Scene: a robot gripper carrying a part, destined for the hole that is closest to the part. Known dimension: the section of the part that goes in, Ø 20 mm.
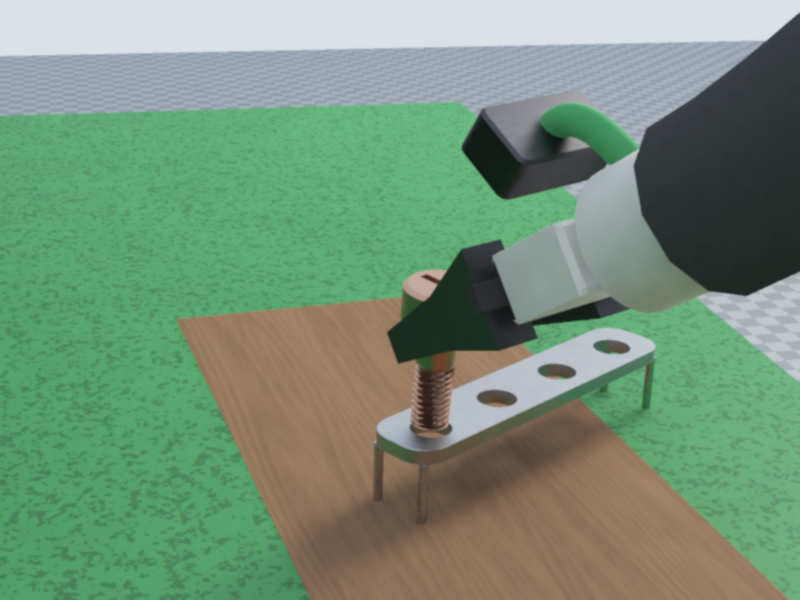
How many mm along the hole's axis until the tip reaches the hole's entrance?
2 mm

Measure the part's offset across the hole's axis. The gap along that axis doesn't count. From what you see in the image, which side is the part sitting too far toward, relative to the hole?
The left

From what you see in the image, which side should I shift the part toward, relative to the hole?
The right

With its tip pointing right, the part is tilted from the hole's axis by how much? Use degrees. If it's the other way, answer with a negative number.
-3

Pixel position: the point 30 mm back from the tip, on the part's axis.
(434, 369)

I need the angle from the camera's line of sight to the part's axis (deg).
60°

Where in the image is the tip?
(429, 422)

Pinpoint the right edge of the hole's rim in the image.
(452, 428)

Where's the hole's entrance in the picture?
(431, 427)

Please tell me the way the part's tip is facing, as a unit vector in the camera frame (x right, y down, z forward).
[-0.08, 0.91, 0.42]

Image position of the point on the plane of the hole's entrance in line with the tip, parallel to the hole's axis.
(429, 426)

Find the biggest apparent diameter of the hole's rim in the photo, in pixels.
43 px

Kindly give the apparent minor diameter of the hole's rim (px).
19 px

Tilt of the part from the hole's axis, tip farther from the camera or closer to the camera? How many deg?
farther, 3°

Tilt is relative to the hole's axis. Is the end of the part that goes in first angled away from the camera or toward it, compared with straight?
away
